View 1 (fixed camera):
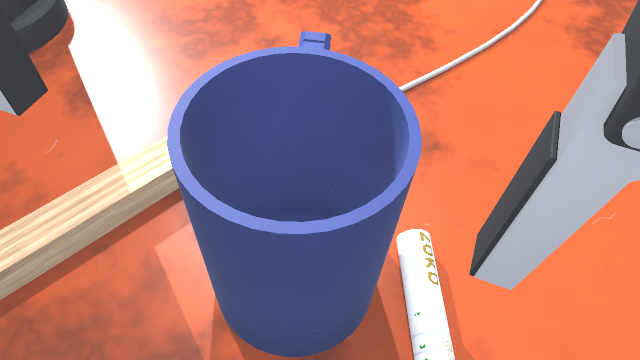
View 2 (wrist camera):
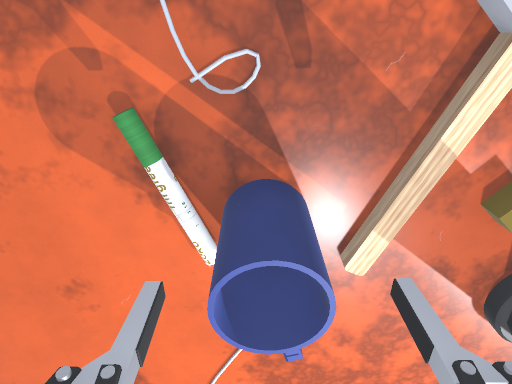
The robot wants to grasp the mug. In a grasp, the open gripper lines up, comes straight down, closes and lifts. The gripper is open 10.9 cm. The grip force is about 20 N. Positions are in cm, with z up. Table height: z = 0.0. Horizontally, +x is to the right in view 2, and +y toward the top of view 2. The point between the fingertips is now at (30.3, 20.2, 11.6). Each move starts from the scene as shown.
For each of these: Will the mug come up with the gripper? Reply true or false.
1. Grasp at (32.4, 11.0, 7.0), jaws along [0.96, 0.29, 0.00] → true
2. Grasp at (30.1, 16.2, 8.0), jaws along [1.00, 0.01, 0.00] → true
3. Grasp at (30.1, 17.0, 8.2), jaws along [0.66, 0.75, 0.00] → true
